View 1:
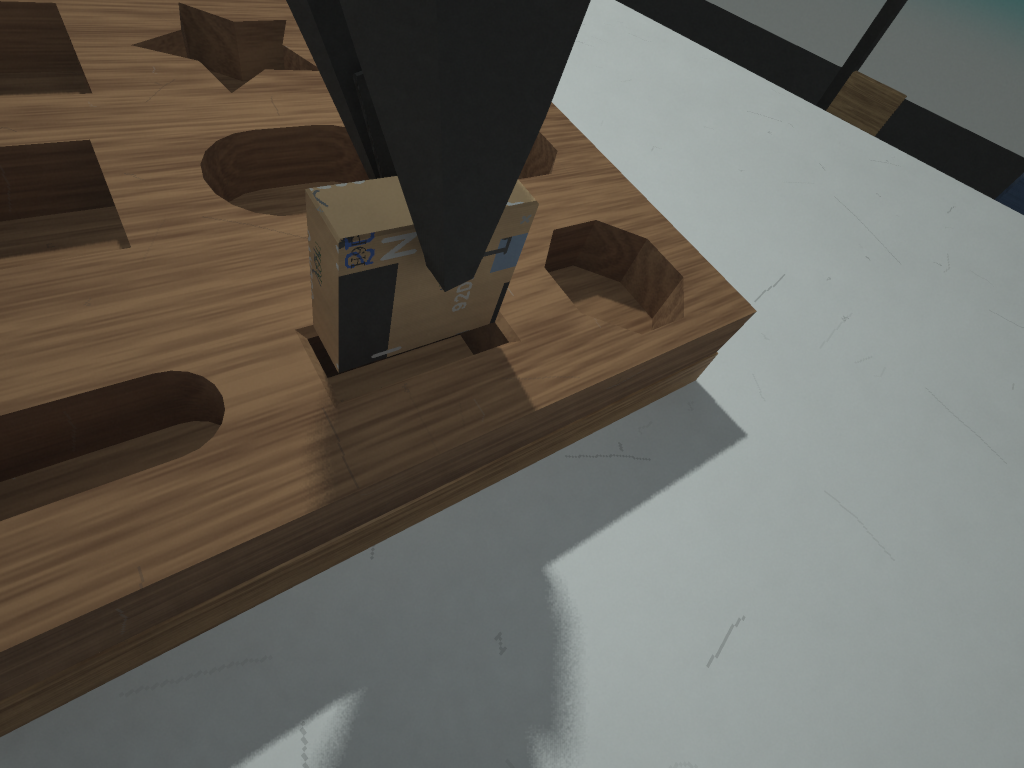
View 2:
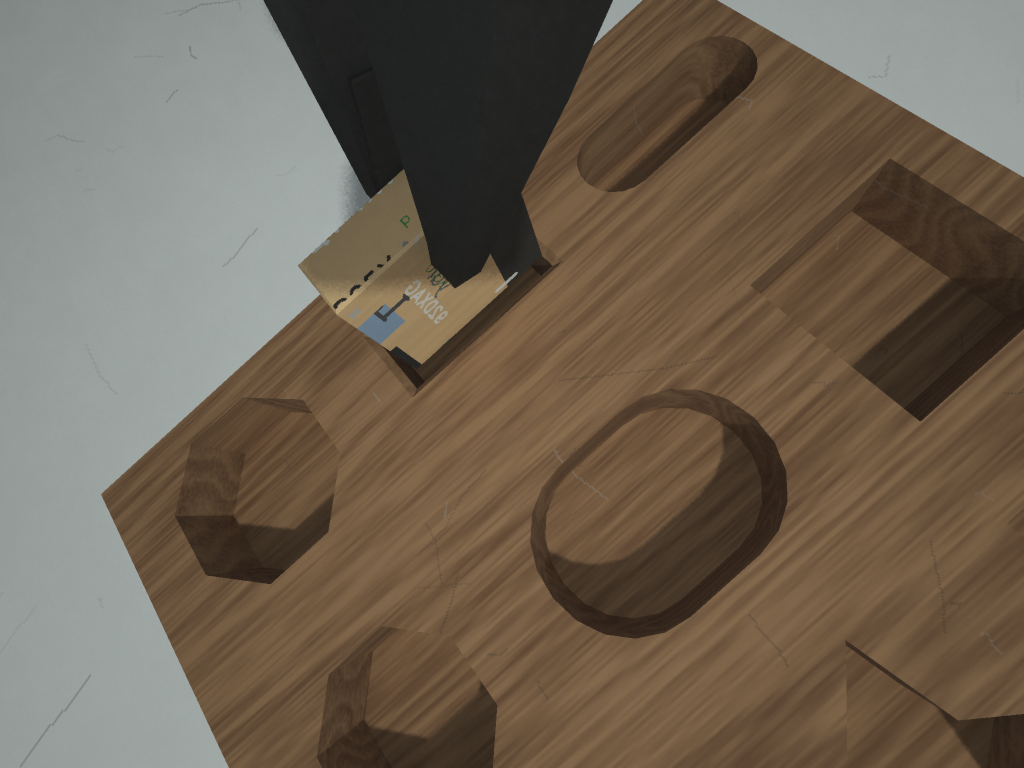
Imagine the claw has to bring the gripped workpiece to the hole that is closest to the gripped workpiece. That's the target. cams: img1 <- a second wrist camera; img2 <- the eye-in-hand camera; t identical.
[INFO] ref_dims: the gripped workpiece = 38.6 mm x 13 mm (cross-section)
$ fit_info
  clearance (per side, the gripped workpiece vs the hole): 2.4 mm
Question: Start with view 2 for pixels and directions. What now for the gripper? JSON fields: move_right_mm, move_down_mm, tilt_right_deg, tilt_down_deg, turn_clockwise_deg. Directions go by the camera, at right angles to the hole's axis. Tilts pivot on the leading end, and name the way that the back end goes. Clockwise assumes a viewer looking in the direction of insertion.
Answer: {"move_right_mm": -1.7, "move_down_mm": -0.1, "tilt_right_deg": 0, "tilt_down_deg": 0, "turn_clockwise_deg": 0}
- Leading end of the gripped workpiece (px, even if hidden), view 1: (409, 325)
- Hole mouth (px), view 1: (415, 335)
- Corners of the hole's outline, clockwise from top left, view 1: (306, 333), (474, 286), (511, 337), (340, 397)
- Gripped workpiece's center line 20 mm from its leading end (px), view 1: (420, 259)
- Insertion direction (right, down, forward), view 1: [-0.26, 0.55, 0.79]
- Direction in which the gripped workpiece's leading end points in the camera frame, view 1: [-0.25, 0.56, 0.79]
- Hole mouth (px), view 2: (459, 299)
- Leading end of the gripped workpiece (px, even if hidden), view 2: (462, 294)
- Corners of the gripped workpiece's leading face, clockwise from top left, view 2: (388, 331), (506, 225), (539, 256), (418, 366)
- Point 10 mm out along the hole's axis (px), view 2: (445, 282)
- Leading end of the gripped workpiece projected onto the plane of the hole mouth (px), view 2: (466, 299)
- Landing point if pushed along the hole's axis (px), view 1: (408, 333)
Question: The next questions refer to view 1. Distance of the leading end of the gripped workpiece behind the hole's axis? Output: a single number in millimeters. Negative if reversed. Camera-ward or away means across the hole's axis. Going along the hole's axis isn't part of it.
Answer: 0
